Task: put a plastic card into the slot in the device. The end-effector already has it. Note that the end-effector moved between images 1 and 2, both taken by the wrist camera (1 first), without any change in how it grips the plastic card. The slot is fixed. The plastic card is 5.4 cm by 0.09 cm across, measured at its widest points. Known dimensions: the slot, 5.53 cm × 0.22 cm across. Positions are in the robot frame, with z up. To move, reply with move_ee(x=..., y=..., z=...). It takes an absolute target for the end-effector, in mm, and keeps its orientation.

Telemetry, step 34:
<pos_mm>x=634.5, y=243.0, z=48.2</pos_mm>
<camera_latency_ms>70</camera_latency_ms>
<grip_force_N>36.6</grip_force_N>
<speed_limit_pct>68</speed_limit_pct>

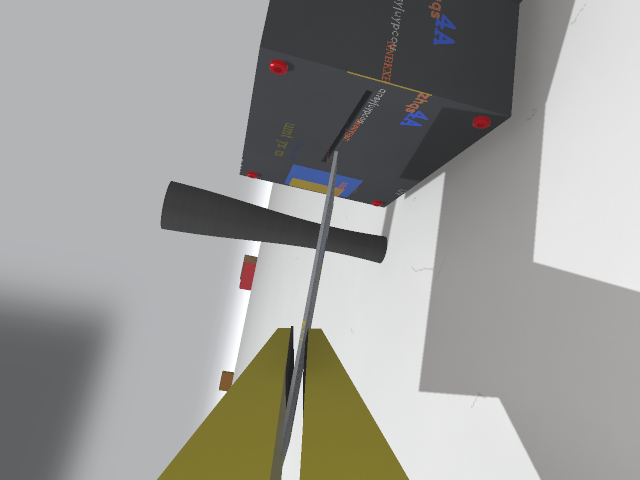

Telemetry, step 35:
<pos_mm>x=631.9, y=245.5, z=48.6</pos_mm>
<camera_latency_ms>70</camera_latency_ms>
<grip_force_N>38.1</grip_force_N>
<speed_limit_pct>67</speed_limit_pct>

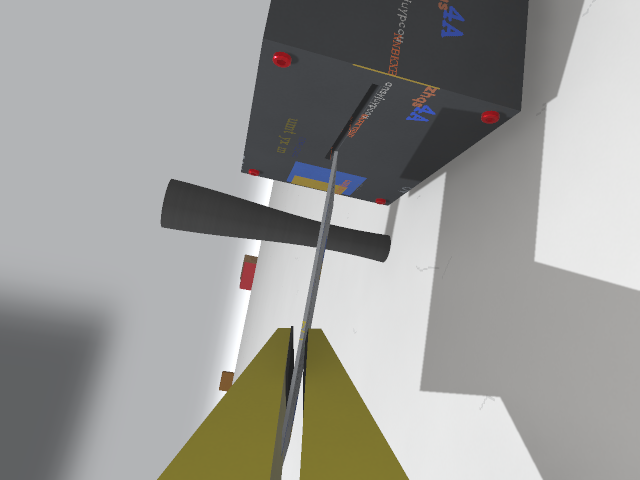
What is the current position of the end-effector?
x=631.9, y=245.5, z=48.6
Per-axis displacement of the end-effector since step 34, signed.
x=-2.6, y=2.5, z=0.4
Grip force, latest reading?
38.1 N
